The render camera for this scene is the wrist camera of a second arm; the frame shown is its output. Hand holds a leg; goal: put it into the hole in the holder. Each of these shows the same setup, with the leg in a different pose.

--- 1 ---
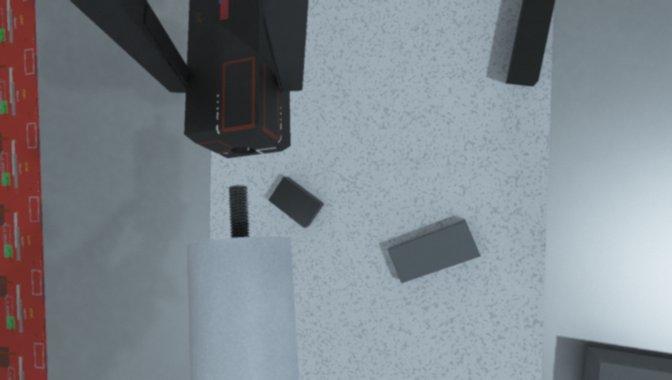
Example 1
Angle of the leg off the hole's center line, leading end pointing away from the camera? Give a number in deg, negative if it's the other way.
1

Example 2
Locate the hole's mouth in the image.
(243, 150)

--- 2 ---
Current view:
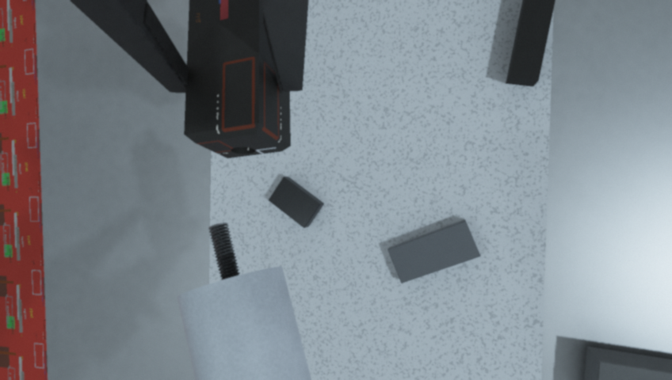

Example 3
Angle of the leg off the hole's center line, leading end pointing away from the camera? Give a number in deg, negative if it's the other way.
5

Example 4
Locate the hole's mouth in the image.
(243, 150)

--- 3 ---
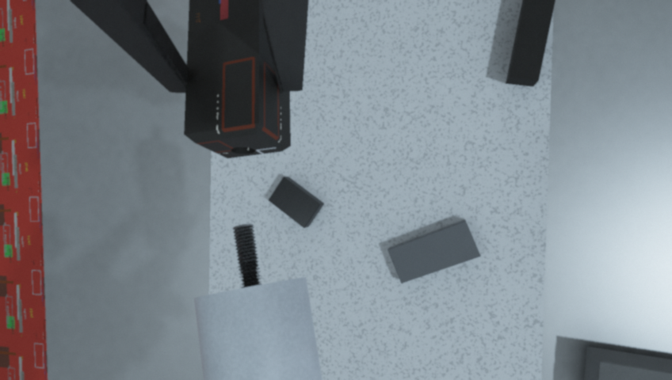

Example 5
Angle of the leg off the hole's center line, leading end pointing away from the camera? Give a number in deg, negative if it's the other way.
2

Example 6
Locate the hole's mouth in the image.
(243, 150)

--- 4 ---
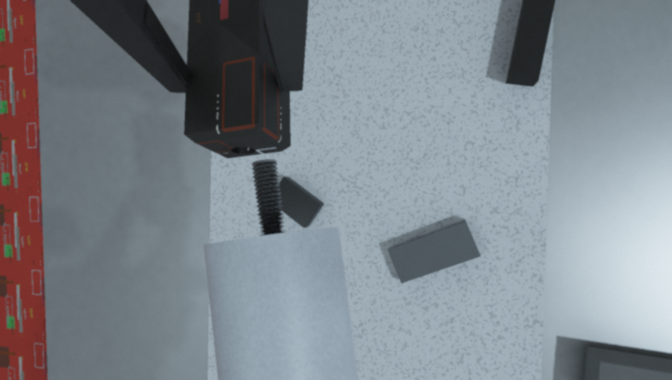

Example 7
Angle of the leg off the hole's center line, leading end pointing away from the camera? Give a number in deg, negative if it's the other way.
-4

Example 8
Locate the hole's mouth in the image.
(243, 150)

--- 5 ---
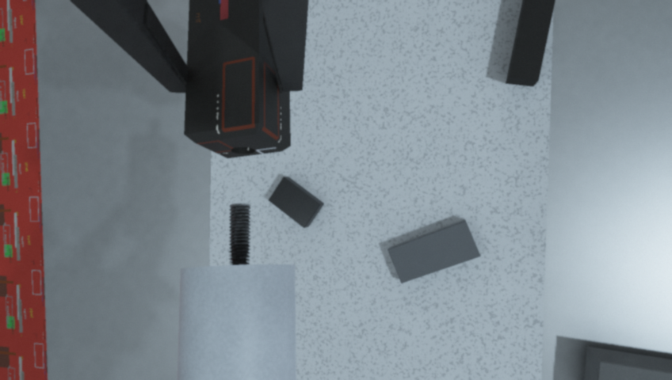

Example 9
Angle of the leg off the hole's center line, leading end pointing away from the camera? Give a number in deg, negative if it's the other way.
1

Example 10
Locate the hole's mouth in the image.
(243, 150)

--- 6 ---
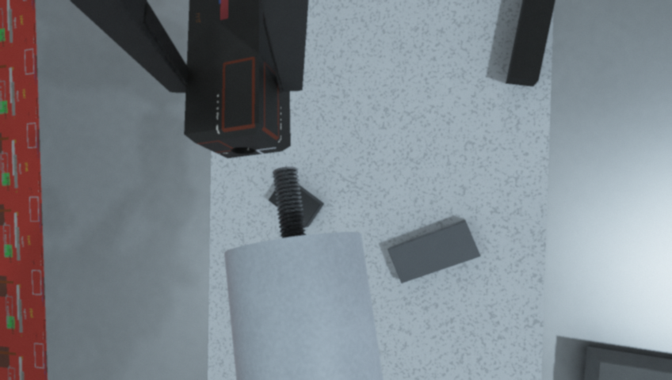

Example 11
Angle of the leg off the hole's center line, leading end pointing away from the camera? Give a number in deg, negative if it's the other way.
2

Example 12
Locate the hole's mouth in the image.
(243, 150)

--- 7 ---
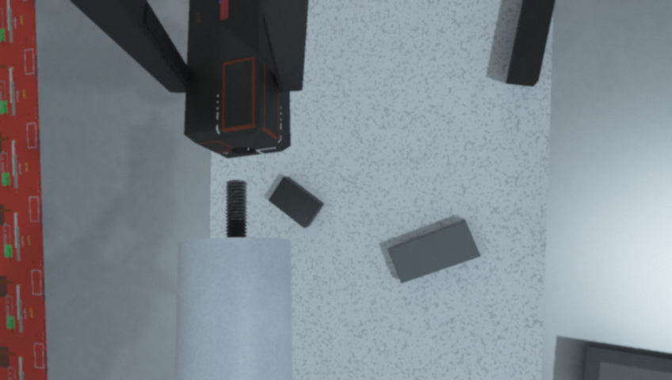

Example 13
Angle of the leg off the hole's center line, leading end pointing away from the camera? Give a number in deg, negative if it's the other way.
0

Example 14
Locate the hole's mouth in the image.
(243, 150)

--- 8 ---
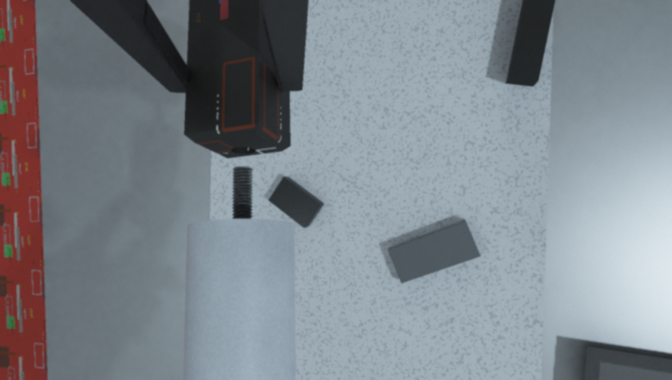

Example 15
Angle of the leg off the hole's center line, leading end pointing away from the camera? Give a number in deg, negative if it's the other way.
0

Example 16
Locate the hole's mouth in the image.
(243, 150)
